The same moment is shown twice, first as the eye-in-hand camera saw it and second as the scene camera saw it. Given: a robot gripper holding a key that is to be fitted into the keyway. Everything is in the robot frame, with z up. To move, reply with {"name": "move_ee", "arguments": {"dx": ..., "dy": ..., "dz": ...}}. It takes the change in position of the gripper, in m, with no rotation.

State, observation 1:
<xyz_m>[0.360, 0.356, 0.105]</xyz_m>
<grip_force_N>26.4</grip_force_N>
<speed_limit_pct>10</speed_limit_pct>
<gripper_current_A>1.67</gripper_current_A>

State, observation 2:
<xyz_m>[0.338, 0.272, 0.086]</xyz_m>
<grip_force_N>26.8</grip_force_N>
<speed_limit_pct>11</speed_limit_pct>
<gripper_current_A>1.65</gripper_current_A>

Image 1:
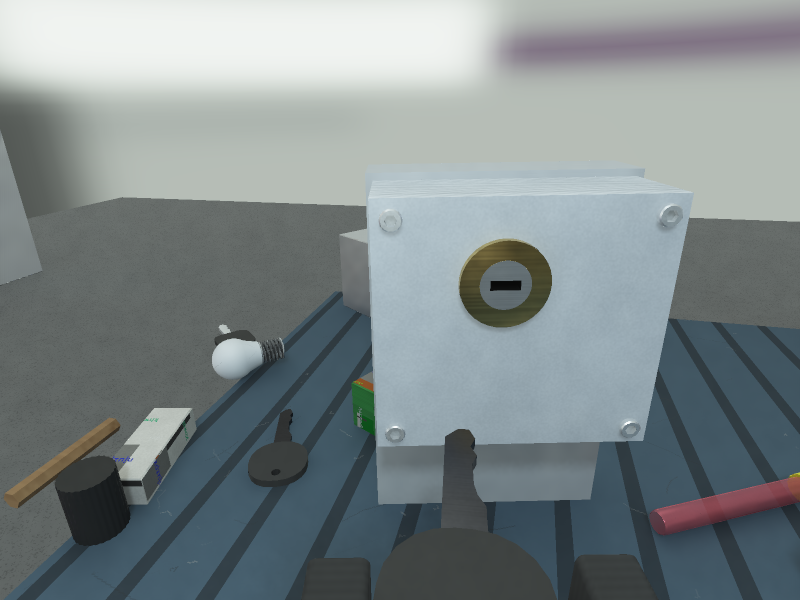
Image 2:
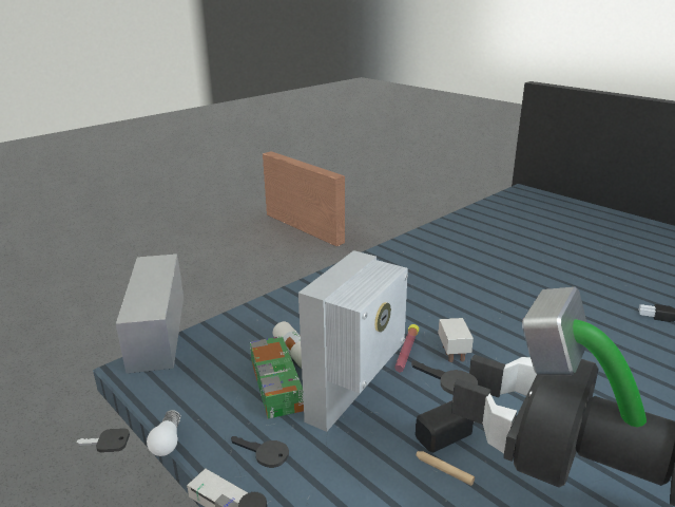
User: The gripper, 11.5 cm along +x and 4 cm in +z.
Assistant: {"name": "move_ee", "arguments": {"dx": 0.115, "dy": 0.000, "dz": 0.040}}

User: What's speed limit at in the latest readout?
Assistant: 11%
